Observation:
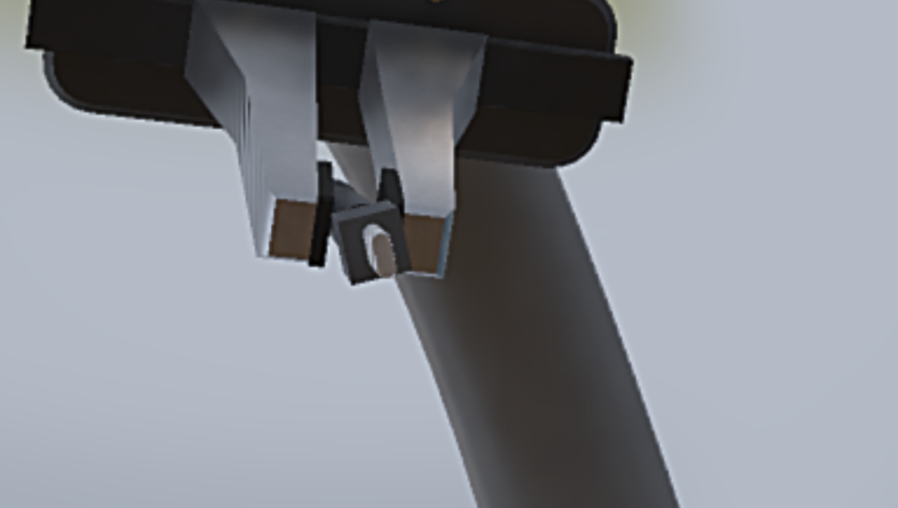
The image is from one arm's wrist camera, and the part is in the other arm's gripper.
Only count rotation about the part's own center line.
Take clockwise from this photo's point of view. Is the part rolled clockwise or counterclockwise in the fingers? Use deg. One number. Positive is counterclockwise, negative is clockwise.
20

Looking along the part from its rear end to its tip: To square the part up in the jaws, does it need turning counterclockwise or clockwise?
Counterclockwise

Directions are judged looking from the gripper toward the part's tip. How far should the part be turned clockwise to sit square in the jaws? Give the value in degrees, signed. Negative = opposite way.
-20

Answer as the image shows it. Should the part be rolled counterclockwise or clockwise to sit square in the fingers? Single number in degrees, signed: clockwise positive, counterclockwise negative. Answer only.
20
